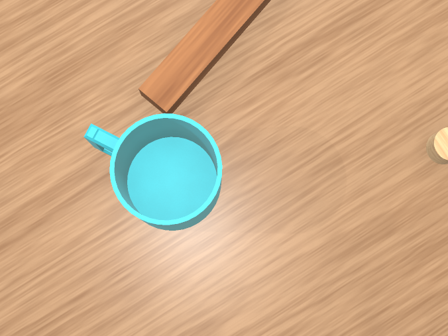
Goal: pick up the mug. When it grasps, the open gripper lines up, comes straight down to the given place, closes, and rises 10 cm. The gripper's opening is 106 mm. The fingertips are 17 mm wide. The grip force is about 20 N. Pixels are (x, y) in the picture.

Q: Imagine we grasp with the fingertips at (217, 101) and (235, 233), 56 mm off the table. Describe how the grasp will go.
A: A finger catches its edge, and pushes it aside.
